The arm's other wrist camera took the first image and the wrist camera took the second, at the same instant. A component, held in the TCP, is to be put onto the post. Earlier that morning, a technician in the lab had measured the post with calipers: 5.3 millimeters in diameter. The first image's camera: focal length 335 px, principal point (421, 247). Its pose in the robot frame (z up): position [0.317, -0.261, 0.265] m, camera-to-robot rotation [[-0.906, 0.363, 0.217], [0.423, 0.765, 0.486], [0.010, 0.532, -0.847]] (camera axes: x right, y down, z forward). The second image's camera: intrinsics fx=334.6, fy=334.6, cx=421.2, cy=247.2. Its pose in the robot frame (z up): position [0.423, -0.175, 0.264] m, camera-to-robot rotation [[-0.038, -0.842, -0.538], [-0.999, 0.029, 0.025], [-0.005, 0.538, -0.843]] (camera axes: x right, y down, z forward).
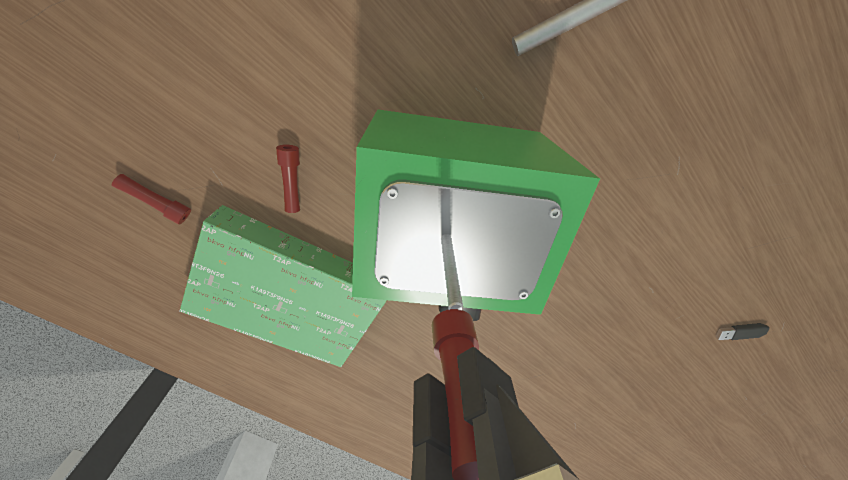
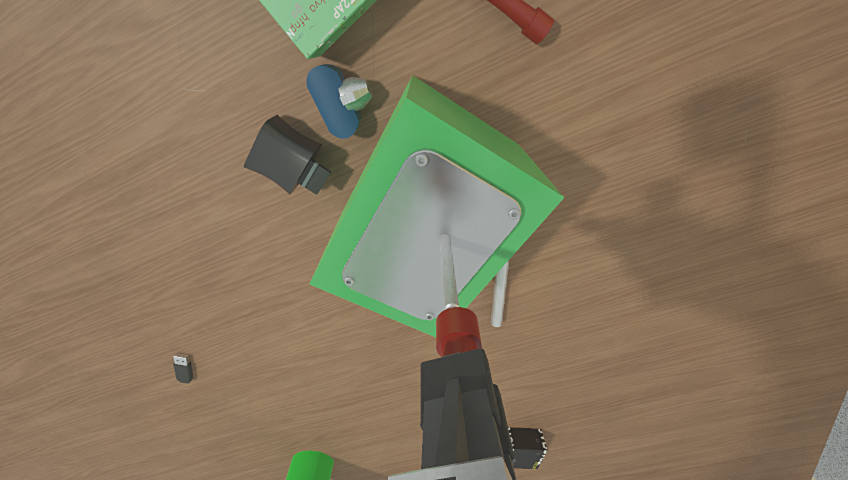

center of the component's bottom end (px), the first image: (452, 323)
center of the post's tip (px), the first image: (456, 309)
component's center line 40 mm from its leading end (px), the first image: (472, 447)
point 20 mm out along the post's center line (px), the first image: (462, 354)
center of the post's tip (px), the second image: (452, 310)
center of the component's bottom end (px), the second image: (456, 321)
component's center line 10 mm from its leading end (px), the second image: (458, 345)
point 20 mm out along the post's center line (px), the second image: (456, 355)
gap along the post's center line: 7.3 mm
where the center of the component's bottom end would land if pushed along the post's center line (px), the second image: (454, 306)
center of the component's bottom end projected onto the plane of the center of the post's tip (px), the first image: (450, 308)
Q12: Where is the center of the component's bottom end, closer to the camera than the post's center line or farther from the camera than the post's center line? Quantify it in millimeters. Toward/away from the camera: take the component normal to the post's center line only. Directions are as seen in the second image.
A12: closer, 1.6 mm
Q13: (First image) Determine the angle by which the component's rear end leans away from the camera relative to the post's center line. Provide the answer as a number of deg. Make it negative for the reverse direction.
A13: 1
